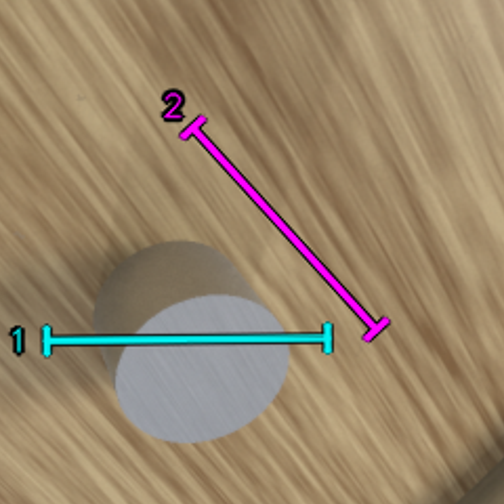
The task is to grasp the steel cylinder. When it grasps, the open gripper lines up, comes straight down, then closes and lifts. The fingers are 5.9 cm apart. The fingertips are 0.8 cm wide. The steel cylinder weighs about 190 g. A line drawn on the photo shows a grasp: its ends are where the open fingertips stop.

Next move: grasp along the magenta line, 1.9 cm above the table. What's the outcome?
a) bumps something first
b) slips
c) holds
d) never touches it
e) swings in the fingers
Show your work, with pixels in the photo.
Open fingertips: (192, 127) and (376, 329)
Way in: clear.
Between the pads: nothing. They close 0.7 cm to the side of it.
Answer: d
